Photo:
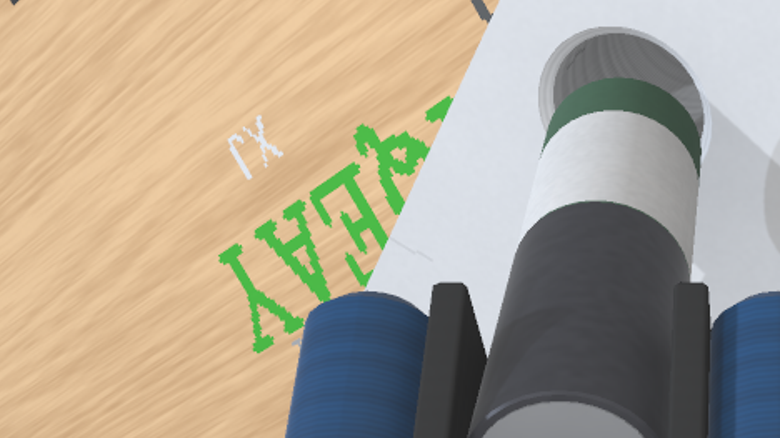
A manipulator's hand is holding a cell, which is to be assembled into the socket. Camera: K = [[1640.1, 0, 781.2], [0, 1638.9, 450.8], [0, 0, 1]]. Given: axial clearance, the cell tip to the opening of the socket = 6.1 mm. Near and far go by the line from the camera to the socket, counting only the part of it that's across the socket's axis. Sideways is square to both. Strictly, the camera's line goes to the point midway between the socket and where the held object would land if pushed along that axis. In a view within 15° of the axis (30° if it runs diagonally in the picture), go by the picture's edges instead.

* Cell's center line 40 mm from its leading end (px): (581, 396)
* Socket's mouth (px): (624, 113)
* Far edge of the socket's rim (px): (584, 167)
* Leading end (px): (624, 148)
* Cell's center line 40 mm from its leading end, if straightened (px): (450, 384)
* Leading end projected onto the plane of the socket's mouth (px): (644, 120)
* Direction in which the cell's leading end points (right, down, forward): [0.00, -0.60, 0.80]
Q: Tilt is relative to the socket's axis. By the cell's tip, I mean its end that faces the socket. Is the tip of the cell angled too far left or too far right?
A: Too far left
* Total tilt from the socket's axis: 14 degrees
